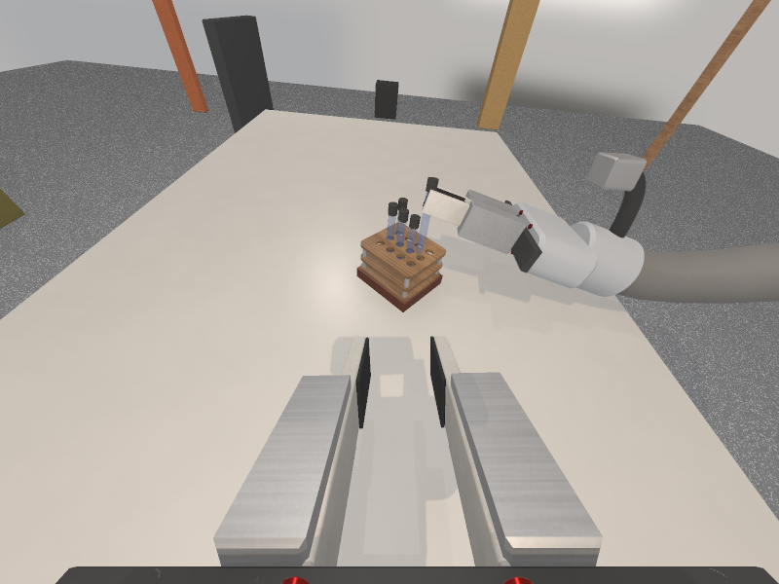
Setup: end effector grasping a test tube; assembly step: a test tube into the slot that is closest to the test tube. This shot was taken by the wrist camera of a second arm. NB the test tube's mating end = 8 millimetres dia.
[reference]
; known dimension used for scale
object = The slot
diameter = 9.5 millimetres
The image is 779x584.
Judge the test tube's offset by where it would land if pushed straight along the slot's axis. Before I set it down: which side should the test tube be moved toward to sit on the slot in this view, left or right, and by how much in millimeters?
Right, 2.3 millimeters
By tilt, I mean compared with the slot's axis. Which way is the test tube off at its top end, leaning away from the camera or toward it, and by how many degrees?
Away from the camera, 11°
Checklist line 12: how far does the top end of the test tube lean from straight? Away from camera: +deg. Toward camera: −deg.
11°
